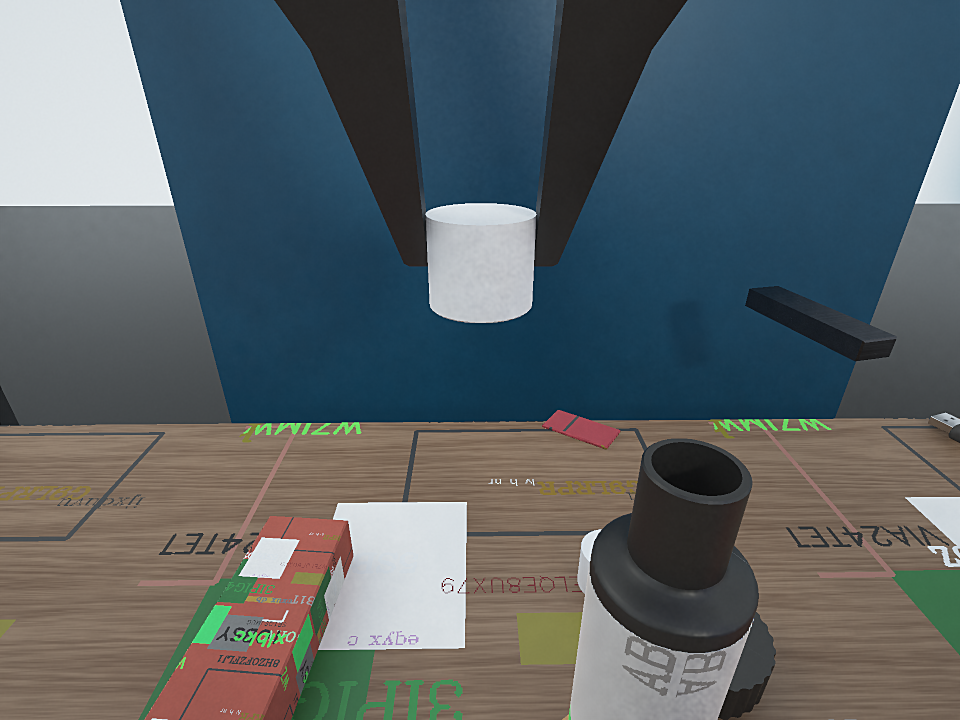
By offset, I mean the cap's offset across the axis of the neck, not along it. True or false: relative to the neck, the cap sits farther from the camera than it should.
True

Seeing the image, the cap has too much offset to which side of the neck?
The left
